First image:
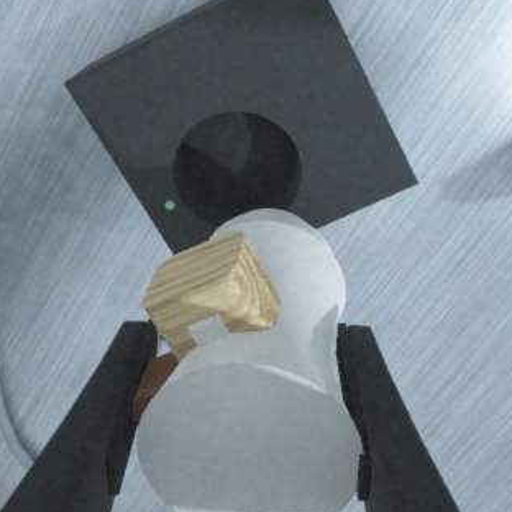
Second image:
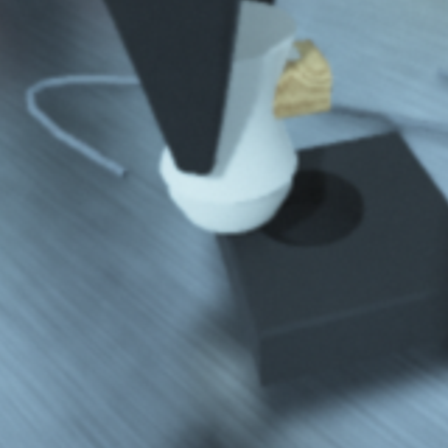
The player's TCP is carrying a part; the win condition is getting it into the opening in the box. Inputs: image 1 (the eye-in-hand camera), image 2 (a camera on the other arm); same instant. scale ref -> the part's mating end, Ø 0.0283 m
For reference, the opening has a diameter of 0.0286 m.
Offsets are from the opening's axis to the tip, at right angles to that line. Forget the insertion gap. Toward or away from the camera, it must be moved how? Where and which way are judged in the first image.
Toward the camera
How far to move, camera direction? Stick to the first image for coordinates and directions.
16.5 mm toward the camera.
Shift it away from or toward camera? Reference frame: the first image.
Toward
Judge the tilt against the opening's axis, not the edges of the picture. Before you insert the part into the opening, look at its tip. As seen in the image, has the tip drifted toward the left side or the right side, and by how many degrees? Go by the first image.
The right side, 4 degrees
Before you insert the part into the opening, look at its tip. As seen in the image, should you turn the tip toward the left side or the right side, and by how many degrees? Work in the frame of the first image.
The left side, 4 degrees
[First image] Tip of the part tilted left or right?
Right
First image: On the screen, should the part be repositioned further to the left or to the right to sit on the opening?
It should be repositioned further to the left.
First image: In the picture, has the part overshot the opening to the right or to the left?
It has overshot to the right.
